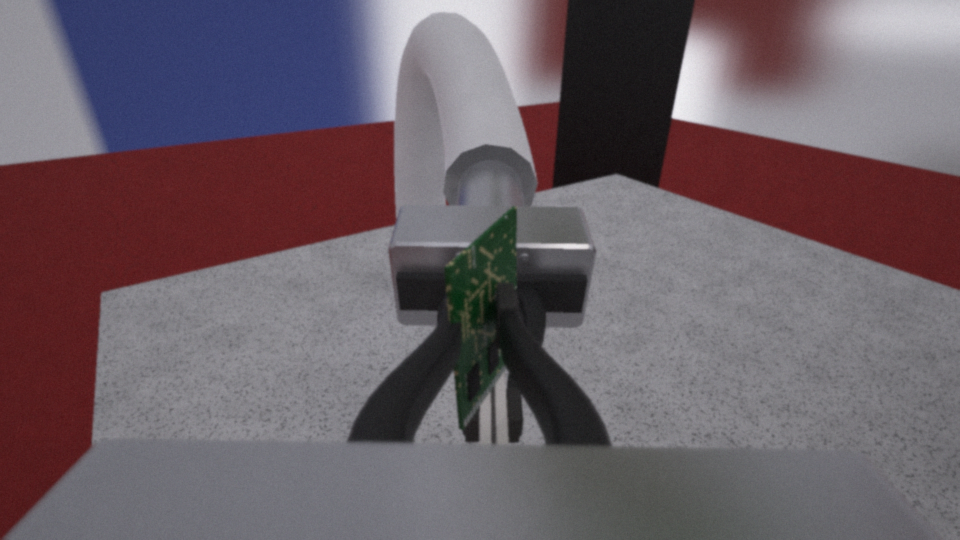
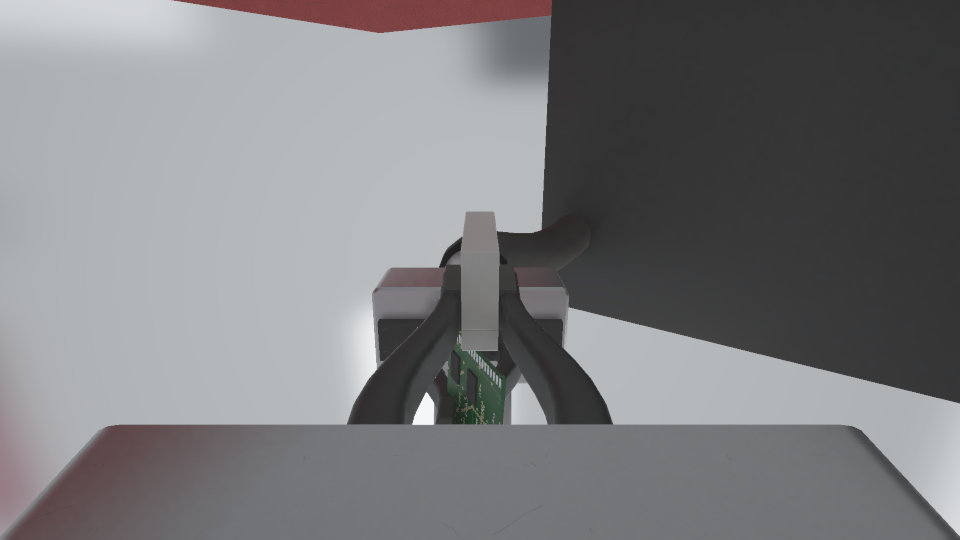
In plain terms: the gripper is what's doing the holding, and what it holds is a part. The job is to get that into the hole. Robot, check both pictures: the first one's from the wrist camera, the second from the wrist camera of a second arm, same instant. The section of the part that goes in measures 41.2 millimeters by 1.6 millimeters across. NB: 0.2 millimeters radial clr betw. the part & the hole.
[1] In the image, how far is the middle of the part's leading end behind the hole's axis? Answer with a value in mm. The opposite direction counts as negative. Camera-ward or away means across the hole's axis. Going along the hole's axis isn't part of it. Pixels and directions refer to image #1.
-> -4
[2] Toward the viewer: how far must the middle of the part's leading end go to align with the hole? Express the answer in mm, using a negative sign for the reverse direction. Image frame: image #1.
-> -4
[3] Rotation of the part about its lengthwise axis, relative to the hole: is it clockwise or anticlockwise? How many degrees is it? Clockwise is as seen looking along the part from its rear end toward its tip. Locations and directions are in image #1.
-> 29° clockwise
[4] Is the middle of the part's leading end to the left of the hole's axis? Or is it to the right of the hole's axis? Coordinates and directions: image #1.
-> Left
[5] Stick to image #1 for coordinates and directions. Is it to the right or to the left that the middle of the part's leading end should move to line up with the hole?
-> Right
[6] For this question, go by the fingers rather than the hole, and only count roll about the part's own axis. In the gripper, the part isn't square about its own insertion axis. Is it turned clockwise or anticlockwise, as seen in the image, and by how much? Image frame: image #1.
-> clockwise, 29°
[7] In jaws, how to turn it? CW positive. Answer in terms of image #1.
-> -29°
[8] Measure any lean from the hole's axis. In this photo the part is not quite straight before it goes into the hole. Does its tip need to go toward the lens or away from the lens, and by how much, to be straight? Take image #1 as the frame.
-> Toward the lens, 4°
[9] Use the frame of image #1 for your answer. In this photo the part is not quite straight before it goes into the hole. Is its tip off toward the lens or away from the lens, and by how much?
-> Away from the lens, 4°
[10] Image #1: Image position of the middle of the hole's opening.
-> (493, 410)
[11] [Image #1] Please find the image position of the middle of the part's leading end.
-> (489, 389)
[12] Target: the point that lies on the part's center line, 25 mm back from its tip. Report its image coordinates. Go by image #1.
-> (487, 338)
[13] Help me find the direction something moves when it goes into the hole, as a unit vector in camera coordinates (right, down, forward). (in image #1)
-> [-0.01, 0.87, 0.48]
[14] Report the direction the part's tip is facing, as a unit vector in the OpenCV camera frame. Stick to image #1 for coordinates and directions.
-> [0.03, 0.84, 0.55]
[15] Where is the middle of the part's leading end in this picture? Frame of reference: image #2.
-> (474, 347)
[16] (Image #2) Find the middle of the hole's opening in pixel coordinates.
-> (479, 315)
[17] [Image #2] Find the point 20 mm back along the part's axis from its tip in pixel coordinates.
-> (472, 392)
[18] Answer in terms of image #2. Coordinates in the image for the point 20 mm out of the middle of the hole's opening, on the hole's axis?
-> (479, 366)
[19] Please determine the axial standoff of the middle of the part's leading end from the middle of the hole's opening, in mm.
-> 15
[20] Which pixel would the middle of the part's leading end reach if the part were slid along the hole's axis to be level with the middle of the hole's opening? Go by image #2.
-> (474, 311)
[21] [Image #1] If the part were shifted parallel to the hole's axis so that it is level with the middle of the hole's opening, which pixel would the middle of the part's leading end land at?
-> (488, 417)
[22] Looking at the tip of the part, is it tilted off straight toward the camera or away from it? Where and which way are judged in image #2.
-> Toward
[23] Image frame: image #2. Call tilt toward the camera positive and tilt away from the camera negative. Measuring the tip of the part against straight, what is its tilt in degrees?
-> +4°
